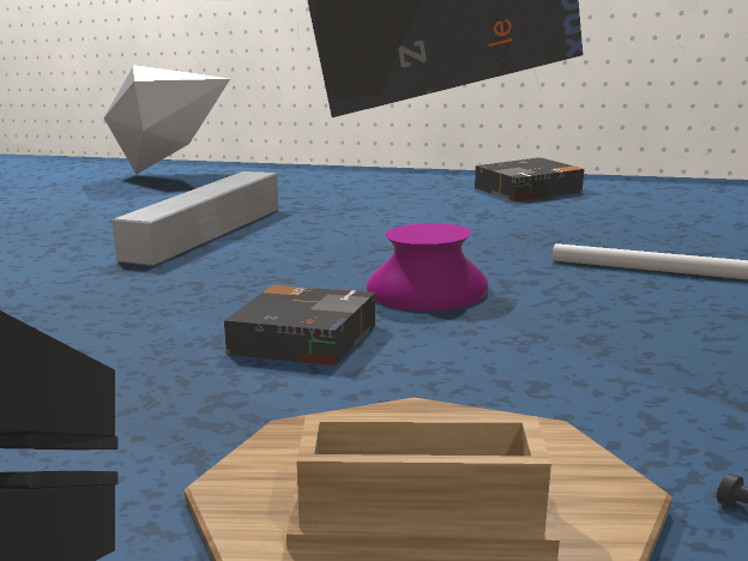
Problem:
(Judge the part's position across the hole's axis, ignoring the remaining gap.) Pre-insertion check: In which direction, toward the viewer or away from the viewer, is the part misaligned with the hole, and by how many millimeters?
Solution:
Toward the viewer, 12.7 mm
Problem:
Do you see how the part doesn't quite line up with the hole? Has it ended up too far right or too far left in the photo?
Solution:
It's ended up too far right.
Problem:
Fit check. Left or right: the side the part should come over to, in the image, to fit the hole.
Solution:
Left
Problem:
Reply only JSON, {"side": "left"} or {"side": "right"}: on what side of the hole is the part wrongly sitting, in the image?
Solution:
{"side": "right"}
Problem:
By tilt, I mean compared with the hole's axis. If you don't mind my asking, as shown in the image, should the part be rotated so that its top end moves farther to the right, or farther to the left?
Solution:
Its top end should move 10° farther to the right.
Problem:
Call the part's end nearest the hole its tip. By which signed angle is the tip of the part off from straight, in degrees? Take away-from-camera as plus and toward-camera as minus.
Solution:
+6°
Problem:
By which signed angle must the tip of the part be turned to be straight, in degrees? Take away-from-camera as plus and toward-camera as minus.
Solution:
-6°
